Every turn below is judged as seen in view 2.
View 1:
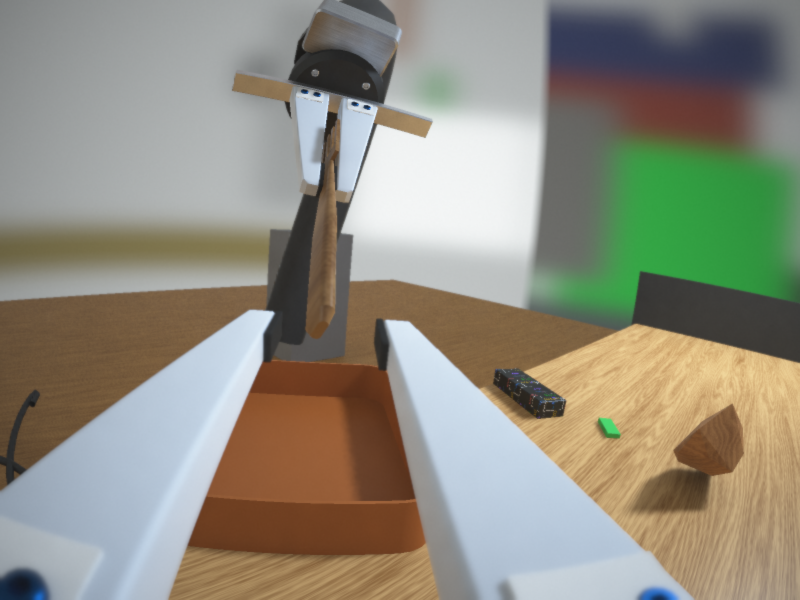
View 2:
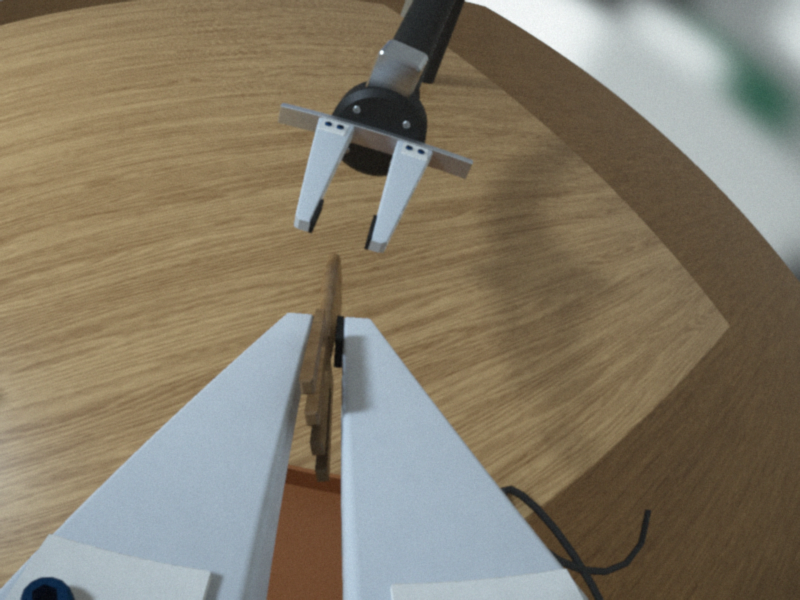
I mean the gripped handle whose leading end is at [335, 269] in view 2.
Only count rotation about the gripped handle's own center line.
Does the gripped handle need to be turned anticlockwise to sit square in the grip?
no
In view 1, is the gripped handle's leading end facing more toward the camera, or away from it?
toward
